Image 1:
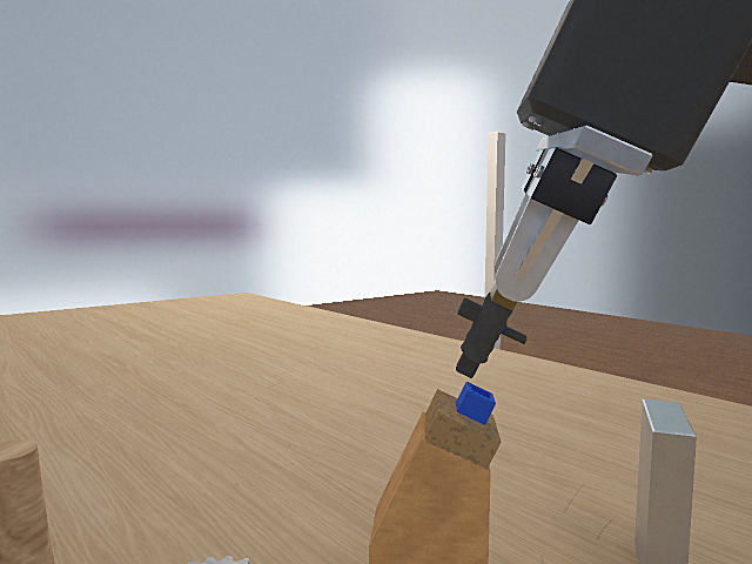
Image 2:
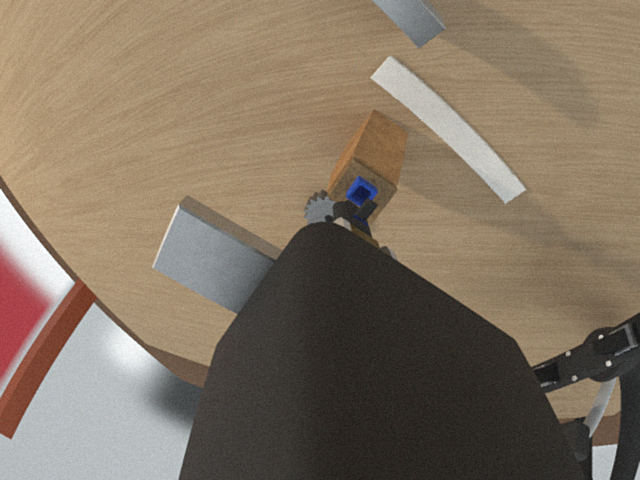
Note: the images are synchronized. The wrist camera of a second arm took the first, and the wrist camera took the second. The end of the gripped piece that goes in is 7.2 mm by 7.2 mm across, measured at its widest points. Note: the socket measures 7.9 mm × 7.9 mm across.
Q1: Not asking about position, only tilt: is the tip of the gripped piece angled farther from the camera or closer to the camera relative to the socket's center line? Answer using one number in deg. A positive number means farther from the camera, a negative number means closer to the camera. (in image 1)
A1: +7

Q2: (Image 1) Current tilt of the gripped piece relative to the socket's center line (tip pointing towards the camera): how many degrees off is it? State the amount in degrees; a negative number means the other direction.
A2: -7

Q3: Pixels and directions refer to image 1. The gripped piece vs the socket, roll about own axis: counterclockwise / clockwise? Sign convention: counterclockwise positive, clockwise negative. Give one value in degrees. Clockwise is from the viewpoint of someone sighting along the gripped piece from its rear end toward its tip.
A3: -2

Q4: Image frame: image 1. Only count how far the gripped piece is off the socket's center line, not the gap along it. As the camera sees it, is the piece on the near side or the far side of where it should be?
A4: the far side

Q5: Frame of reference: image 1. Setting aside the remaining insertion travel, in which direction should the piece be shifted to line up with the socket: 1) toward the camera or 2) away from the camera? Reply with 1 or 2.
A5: 1

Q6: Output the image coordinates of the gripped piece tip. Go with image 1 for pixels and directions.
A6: [464, 372]

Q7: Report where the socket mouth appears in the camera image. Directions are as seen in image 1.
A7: [481, 391]

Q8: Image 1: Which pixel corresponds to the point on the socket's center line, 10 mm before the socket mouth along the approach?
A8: [492, 368]

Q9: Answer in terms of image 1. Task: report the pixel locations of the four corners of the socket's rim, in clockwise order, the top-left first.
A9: [470, 384], [489, 392], [491, 399], [472, 390]

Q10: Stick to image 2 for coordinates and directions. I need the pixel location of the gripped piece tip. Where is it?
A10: [348, 207]

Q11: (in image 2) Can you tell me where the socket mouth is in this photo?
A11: [362, 195]

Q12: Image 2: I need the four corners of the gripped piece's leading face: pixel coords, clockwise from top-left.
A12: [346, 198], [358, 206], [349, 217], [338, 209]

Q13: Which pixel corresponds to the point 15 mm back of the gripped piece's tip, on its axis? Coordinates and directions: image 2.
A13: [351, 220]

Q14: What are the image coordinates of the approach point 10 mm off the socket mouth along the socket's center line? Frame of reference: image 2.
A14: [362, 201]

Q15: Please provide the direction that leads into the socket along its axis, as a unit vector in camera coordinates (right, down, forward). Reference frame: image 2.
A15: [0.10, -0.43, 0.90]

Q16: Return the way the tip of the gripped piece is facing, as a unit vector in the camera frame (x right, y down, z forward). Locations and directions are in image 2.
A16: [0.00, -0.49, 0.87]

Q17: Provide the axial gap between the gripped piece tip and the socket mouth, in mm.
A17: 4

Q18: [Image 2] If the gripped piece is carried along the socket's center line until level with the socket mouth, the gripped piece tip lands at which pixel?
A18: [348, 205]

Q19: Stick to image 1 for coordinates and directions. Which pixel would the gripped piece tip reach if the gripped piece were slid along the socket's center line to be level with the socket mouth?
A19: [460, 380]
